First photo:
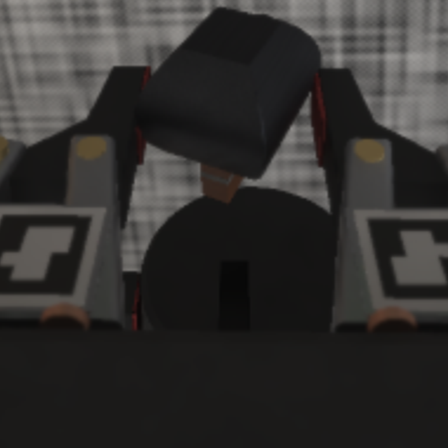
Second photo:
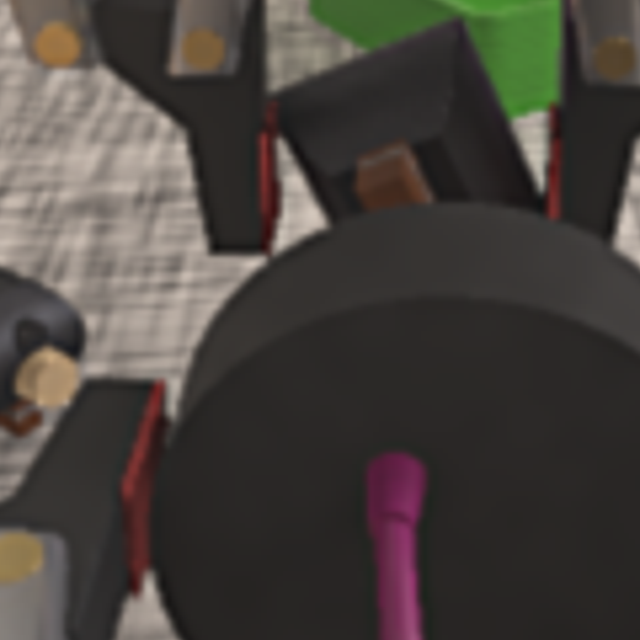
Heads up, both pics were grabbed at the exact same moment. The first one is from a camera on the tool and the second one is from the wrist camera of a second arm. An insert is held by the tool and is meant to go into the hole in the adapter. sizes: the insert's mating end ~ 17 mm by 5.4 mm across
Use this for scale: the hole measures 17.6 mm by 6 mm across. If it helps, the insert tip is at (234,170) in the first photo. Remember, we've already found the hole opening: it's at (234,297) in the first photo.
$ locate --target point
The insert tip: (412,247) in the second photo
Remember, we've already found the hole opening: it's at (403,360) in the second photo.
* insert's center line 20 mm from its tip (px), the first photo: (233,82)
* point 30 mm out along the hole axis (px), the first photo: (235,181)
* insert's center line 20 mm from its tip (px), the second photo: (416,162)
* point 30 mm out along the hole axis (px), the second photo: (415,198)
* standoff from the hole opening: 28 mm
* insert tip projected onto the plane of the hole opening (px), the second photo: (401,407)
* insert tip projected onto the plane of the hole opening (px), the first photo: (233,276)
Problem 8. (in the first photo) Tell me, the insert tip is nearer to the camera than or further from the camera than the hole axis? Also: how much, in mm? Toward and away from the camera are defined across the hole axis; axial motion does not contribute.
5 mm further
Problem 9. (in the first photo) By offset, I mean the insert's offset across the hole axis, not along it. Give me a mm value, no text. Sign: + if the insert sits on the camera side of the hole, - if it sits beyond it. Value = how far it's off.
-5
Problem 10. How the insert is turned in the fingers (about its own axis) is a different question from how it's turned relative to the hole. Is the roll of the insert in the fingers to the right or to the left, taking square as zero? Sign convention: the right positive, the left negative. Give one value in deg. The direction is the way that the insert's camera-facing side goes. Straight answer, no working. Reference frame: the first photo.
-24
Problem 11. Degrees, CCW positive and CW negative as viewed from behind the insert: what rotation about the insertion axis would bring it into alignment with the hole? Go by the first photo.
24°
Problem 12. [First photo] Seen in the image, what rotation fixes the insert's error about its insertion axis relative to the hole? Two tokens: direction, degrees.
anticlockwise 24
